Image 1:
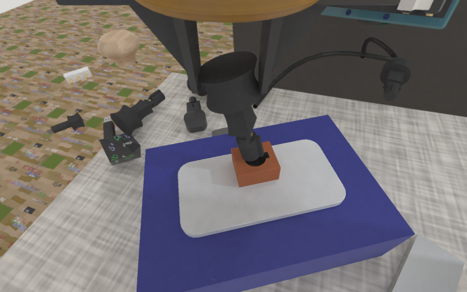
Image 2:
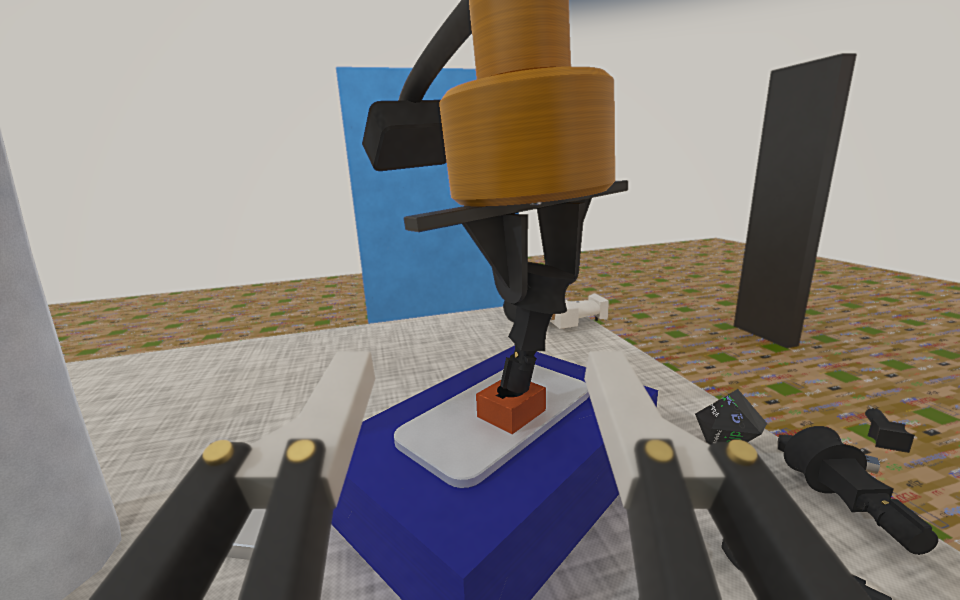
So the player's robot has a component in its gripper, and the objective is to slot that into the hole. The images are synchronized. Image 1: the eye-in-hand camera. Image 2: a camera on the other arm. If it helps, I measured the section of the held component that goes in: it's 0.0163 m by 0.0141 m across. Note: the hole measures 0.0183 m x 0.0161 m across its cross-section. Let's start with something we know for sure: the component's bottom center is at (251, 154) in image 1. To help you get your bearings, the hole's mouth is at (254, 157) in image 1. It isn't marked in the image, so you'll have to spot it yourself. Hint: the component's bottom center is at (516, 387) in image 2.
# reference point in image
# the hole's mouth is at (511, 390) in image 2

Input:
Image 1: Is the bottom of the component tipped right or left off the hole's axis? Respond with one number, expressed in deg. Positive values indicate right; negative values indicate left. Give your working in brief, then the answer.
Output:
Bottom at (251, 154)
50 mm back along its center line: (233, 95)
If it were straight, that would be at (251, 98)
The difference has a component of 17.8 px left
At about 1.77 px/mm, that's 17.8 / 1.77 = 10.1 mm
Its tail end leans asin(10.1 / 50) = 12° that way, so its bottom points right
Answer: 12
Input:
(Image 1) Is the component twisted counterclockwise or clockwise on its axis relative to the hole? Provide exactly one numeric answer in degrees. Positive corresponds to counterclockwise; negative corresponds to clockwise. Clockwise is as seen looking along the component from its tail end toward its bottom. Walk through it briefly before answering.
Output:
Across its bottom, its midline runs from (241, 153) to (261, 154)
Matched to the hole, that would run from (240, 157) to (261, 151)
So it's rolled about 28° clockwise
Answer: -28
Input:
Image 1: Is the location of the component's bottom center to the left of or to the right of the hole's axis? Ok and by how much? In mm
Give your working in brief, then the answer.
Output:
Bottom at (251, 154), hole at (254, 157)
Gap along the axis ≈ 1.6 mm
Pushed straight in, it lands at (251, 155)
Its miss has a component of 3.7 px left
Scale that way ≈ 1.38 px/mm
Offset = 3.7 / 1.38 = 2.7 mm
Answer: left, 2.7 mm
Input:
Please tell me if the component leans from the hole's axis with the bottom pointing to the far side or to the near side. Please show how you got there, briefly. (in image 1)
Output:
Bottom at (251, 154)
50 mm back along its center line: (233, 95)
If it were straight, that would be at (251, 98)
The difference has a component of 5.0 px to the far side
At about 1.1 px/mm, that's 5.0 / 1.1 = 4.5 mm
Its tail end leans asin(4.5 / 50) = 5° that way, so its bottom points to the near side
Answer: near side
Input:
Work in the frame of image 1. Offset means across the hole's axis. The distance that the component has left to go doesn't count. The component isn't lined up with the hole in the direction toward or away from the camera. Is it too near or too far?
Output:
Too far
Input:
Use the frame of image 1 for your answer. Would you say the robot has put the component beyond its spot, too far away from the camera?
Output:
Yes
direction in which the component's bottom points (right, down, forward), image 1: [0.25, 0.71, 0.66]
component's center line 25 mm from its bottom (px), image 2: (525, 346)
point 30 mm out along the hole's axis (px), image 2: (510, 340)
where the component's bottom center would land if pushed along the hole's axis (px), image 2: (516, 389)
